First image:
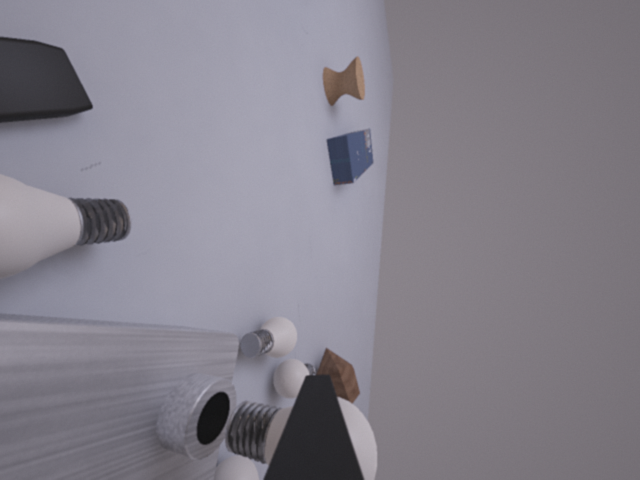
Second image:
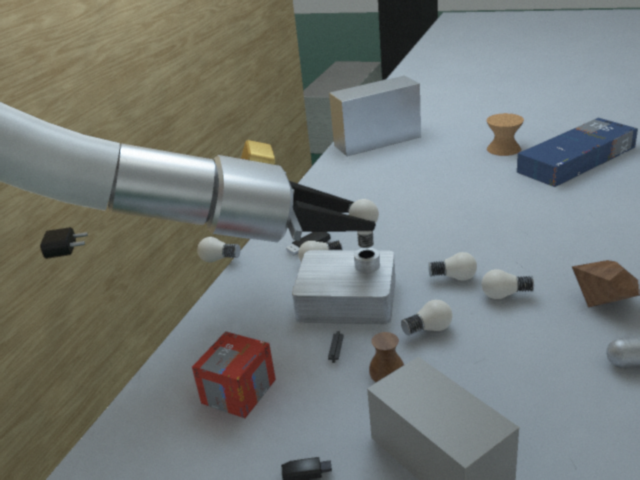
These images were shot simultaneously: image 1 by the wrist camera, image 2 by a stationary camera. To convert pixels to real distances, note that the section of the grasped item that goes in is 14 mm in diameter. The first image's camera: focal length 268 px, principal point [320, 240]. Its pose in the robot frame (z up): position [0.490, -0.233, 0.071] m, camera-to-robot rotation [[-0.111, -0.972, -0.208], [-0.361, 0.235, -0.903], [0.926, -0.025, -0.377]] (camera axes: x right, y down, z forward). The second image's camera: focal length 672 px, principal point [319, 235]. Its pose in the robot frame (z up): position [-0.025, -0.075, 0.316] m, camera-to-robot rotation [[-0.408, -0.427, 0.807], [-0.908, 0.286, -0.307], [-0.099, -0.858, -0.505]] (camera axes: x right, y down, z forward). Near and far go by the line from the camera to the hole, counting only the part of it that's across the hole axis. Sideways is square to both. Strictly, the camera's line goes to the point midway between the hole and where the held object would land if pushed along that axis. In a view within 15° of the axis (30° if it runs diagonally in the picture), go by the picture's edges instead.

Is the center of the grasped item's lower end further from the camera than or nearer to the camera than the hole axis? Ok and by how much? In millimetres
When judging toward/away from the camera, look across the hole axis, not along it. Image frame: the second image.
0 mm
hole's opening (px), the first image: [214, 417]
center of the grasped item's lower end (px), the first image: [239, 425]
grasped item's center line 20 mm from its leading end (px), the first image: [296, 441]
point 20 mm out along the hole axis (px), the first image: [267, 432]
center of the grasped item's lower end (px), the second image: [366, 244]
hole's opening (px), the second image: [366, 254]
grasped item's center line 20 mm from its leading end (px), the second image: [364, 224]
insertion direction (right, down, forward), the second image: [0.10, 0.86, 0.50]
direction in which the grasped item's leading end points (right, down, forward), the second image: [0.10, 0.86, 0.50]
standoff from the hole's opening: 10 mm
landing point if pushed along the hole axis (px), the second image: [366, 254]
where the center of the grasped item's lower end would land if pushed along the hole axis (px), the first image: [214, 418]

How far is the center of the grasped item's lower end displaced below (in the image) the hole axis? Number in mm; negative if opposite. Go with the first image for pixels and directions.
0
